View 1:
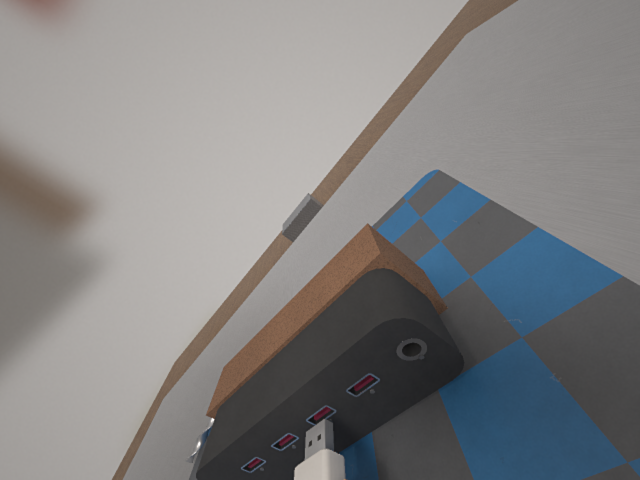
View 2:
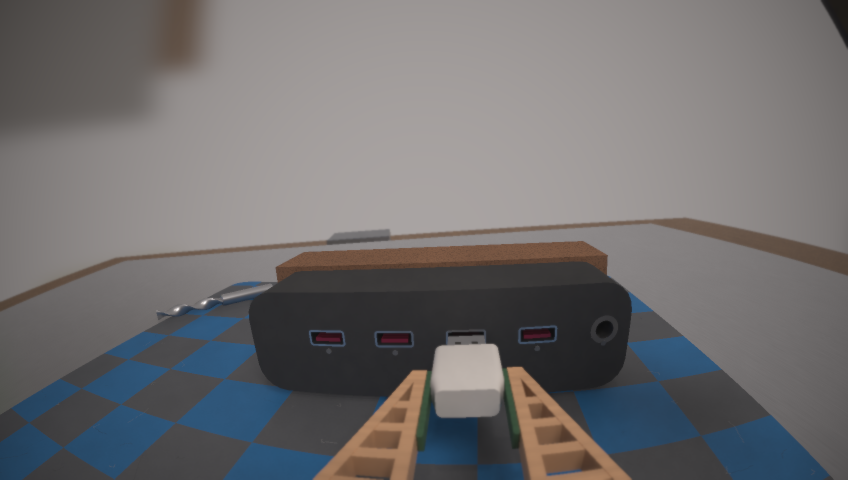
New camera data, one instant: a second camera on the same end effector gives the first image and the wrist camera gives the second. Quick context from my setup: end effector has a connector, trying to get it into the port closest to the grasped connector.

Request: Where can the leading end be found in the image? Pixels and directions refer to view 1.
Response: (319, 427)

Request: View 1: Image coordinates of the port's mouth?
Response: (320, 415)

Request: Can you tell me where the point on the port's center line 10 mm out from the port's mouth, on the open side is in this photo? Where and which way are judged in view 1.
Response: (321, 442)

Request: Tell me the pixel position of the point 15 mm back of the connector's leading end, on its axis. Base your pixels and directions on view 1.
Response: (319, 472)

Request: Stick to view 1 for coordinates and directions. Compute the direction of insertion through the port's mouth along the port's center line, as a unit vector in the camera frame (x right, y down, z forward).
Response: [0.00, -0.43, 0.90]

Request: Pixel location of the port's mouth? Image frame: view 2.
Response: (466, 338)

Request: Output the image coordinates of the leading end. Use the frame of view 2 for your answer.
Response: (466, 341)

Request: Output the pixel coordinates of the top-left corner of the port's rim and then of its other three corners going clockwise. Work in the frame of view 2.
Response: (447, 332), (483, 331), (483, 343), (448, 345)

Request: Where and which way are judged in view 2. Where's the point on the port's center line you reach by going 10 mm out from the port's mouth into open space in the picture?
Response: (466, 351)

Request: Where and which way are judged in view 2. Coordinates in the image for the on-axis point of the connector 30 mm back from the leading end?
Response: (467, 390)

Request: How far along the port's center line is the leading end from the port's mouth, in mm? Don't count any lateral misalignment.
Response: 5 mm

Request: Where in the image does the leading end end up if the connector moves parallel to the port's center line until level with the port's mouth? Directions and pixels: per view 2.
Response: (466, 335)

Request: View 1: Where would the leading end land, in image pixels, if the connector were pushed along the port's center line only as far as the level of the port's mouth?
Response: (319, 414)

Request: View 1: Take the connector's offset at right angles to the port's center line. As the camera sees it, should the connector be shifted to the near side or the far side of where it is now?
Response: the far side

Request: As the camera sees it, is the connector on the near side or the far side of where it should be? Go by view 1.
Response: the near side

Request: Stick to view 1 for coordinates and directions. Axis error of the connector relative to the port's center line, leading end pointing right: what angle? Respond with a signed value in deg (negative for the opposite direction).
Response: 0.3

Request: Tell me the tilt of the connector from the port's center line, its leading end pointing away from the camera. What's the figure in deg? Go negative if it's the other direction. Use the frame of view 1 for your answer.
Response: 0.1
